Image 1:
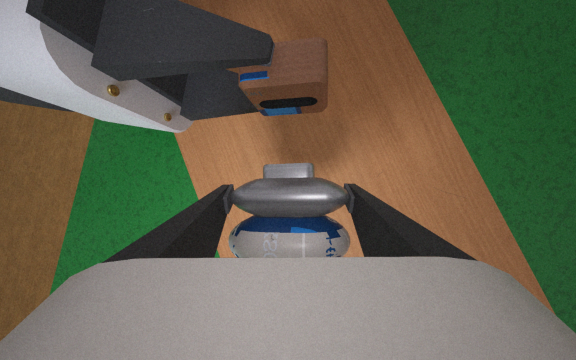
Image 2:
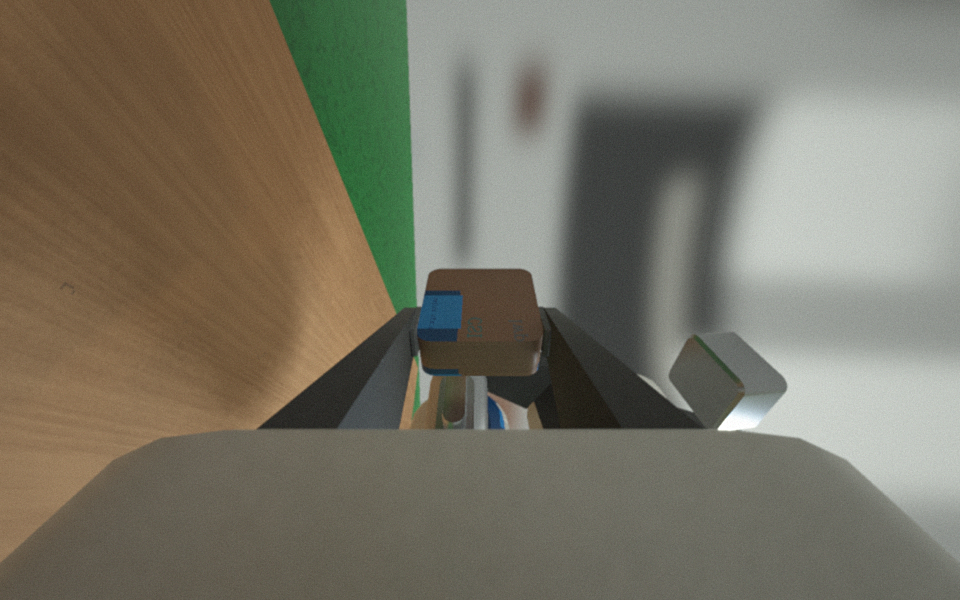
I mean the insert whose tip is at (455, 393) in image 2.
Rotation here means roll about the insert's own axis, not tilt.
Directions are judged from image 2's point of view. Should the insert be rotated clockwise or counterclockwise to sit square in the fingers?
counterclockwise
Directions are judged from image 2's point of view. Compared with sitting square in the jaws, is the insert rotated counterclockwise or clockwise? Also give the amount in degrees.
clockwise, 9 deg
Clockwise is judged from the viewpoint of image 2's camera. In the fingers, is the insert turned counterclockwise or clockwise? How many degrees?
clockwise, 9 deg
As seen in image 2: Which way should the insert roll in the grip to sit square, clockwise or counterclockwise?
counterclockwise
